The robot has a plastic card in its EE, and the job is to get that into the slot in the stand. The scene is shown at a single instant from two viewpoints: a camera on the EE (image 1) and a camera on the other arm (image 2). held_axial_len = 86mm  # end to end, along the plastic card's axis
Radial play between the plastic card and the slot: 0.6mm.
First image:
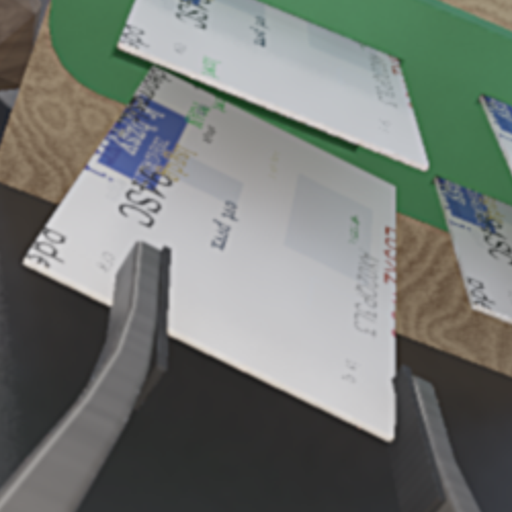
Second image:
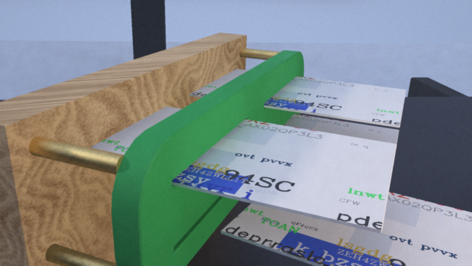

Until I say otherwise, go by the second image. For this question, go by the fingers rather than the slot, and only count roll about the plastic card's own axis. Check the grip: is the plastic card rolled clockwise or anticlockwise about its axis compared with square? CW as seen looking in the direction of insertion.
anticlockwise
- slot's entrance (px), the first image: (237, 102)
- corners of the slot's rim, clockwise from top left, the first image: (117, 49), (357, 145), (353, 153), (113, 57)
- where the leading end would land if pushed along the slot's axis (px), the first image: (274, 105)
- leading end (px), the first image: (274, 128)

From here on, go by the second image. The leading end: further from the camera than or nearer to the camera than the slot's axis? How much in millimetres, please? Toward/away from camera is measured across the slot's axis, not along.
further, 5.1 mm

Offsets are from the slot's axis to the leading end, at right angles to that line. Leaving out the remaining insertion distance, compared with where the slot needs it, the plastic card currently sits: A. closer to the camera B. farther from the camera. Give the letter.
B

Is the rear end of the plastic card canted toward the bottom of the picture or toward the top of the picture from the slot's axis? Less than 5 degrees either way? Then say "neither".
neither

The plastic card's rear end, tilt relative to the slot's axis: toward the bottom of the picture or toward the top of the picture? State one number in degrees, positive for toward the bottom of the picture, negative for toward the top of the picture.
3

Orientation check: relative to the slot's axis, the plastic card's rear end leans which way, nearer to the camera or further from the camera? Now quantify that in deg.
nearer, 5 degrees
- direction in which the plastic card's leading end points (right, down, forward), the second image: [-0.88, -0.20, 0.43]
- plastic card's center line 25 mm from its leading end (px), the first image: (260, 176)
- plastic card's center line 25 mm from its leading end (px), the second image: (334, 216)
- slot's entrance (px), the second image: (216, 203)
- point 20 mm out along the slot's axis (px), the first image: (234, 139)
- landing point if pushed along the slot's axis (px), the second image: (225, 187)
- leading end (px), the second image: (261, 195)
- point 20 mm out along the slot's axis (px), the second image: (274, 217)

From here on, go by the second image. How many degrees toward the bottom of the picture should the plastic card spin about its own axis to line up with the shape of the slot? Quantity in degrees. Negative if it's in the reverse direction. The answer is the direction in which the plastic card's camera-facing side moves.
3

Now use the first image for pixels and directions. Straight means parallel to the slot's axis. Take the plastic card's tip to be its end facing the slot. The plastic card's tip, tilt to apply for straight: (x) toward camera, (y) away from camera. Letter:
x

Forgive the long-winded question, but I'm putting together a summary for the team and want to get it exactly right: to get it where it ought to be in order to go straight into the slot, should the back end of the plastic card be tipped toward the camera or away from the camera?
Away
